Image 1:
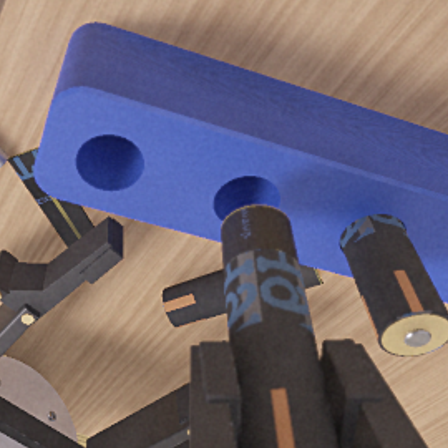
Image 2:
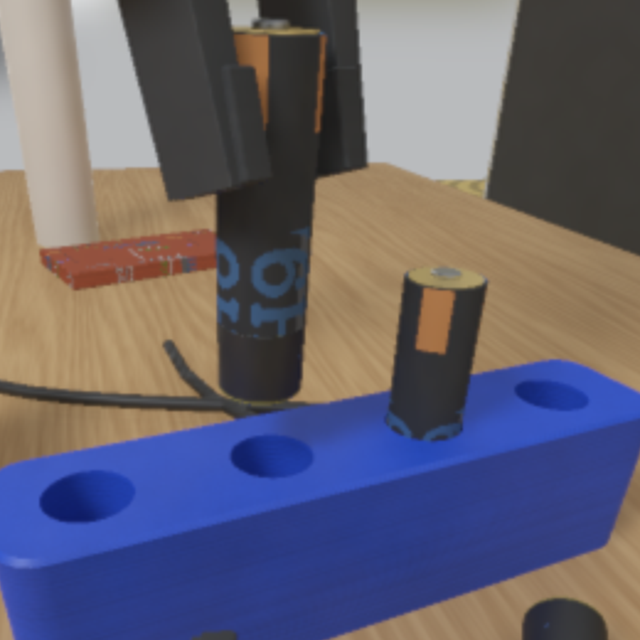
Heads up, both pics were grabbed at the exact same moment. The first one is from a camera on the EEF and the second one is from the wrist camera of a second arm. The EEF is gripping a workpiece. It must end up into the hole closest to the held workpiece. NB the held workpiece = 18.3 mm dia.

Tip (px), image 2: [259, 385]
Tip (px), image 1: [255, 229]
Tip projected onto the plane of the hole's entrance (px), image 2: [259, 448]

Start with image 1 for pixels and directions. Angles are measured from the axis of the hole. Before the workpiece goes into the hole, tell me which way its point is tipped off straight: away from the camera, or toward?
Toward

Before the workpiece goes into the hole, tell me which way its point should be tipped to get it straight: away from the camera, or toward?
Away
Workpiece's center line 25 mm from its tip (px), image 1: [266, 306]
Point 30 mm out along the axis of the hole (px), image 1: [262, 278]
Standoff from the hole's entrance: 16 mm
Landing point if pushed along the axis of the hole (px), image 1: [247, 191]
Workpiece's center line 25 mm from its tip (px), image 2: [262, 272]

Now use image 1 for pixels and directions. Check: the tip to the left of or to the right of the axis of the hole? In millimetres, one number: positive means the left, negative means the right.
-1

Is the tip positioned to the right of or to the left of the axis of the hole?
Right
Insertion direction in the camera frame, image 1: [0.04, -0.63, 0.77]

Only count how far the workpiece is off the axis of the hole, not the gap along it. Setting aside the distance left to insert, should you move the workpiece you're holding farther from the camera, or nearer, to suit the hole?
Farther
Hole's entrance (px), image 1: [246, 202]
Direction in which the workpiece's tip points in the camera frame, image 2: [-0.03, 0.81, 0.59]
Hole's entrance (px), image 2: [271, 455]
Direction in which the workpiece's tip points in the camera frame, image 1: [0.07, -0.68, 0.73]

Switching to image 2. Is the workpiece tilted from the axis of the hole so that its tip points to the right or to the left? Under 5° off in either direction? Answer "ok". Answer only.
ok
